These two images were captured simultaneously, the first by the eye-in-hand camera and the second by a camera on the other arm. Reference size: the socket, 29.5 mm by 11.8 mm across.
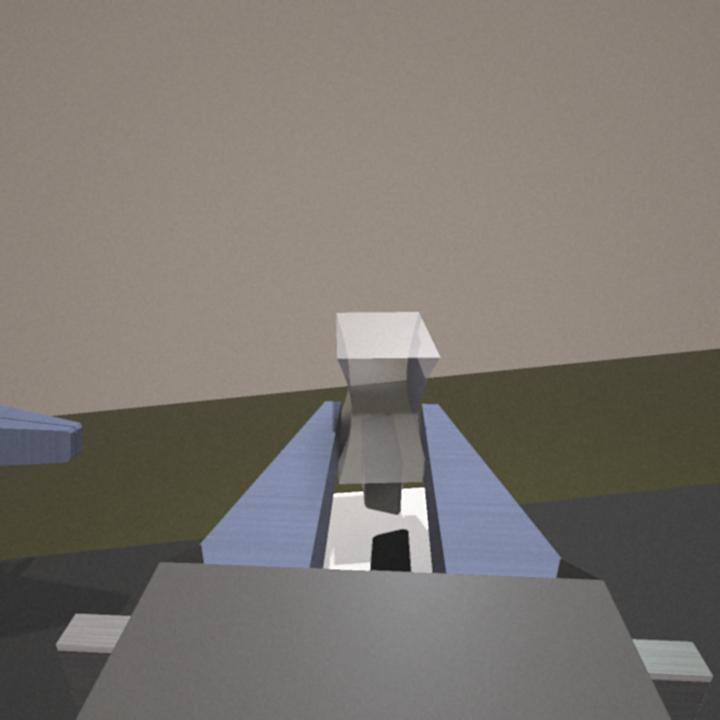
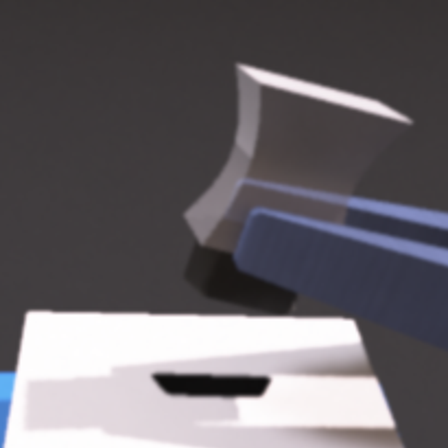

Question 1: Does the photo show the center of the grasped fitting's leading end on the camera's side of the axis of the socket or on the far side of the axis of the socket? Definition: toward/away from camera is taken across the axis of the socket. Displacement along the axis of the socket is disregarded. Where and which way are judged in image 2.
Camera's side
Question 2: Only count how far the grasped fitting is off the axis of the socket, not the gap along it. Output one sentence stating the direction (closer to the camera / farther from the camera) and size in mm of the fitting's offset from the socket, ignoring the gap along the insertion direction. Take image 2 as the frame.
The fitting is 0.7 mm closer to the camera.
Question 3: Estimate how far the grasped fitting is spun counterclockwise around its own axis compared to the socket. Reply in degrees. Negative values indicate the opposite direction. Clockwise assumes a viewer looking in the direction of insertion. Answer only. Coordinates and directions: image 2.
5.4
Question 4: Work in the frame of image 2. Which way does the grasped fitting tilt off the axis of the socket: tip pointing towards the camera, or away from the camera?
Towards
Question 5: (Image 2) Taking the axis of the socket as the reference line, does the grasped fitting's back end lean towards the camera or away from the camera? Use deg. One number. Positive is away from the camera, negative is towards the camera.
8.5
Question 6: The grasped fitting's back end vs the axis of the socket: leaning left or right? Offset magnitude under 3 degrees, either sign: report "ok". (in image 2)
Right
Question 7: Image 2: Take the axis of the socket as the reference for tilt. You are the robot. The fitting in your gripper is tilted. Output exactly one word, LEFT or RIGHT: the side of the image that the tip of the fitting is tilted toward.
LEFT
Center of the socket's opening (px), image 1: [390, 552]
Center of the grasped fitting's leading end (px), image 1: [379, 484]
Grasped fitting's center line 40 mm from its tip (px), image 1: [382, 356]
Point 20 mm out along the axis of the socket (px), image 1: [384, 489]
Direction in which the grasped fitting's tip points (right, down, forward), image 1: [0.00, 0.92, 0.40]
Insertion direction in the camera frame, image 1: [0.10, 0.99, 0.14]
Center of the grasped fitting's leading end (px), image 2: [240, 300]
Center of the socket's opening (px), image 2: [212, 385]
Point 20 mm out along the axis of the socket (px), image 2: [220, 309]
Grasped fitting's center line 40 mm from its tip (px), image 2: [309, 124]
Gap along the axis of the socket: 23.0 mm
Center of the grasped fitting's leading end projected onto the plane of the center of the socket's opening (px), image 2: [229, 388]
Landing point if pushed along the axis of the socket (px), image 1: [386, 559]
